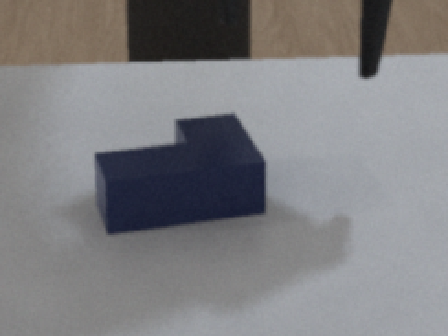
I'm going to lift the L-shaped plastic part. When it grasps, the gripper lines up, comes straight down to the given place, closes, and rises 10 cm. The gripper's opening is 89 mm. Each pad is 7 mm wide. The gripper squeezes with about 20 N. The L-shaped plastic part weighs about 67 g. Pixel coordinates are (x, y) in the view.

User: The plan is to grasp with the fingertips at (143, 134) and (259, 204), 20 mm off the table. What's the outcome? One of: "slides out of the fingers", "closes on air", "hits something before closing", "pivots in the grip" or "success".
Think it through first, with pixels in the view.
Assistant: Way in: clear.
The fingers overlap it by 6 mm from their tips.
Width at the pads: 33 mm
Once gripped, the pads press on it about 20° from head-on.
Weight: about 67 g
Center of mass: (188, 175), 7 mm horizontally from the middle of where it's gripped
The pads can hold that.
Answer: success
